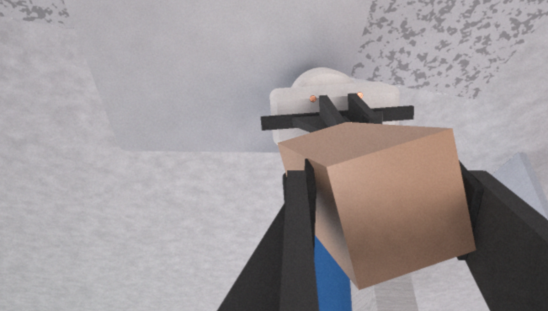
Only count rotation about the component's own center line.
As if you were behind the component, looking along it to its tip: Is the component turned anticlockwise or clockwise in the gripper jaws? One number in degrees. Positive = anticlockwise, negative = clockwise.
+16
